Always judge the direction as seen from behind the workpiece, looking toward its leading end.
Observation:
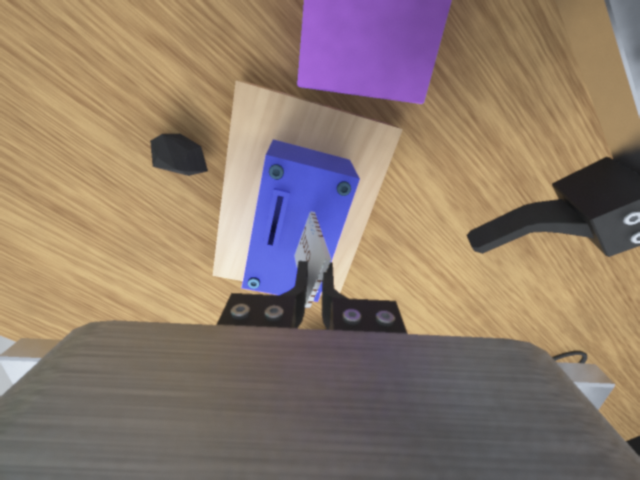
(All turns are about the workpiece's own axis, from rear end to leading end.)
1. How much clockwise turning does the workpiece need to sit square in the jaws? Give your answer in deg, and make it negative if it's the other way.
-16.3

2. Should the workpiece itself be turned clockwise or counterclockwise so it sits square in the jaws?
Counterclockwise
